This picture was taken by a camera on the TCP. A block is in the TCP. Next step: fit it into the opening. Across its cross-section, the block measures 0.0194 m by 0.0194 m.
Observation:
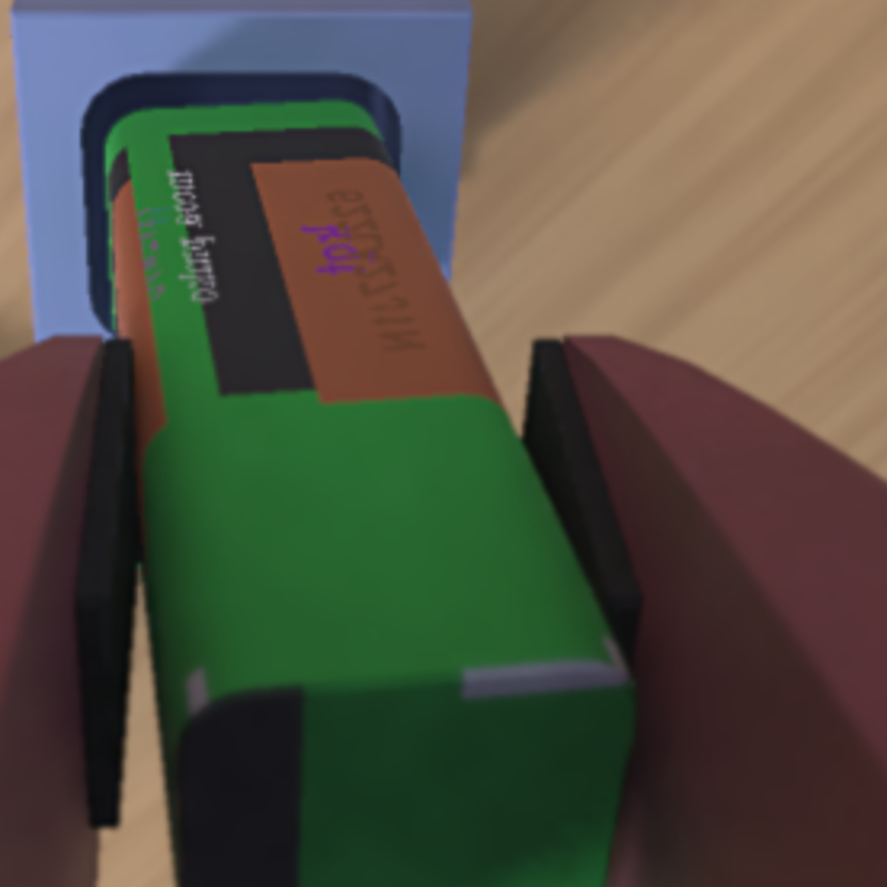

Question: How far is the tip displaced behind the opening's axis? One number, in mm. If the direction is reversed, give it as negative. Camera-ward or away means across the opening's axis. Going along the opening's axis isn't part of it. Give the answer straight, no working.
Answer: 0
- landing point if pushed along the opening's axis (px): x=241, y=218
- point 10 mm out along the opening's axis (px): x=241, y=286
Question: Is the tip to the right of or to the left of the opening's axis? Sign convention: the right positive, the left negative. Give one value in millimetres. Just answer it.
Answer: 0
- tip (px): x=241, y=226
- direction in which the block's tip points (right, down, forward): [-0.12, -0.53, 0.84]
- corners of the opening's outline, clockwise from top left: x=76, y=72, x=406, y=72, x=388, y=349, x=91, y=350
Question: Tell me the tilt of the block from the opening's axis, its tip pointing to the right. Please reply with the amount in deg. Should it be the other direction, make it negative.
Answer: -7
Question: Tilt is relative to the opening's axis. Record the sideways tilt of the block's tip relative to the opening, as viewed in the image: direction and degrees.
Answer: Left, 7°
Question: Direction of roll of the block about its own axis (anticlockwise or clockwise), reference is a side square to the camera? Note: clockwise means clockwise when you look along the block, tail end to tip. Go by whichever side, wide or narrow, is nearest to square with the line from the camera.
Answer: clockwise
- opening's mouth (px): x=240, y=218
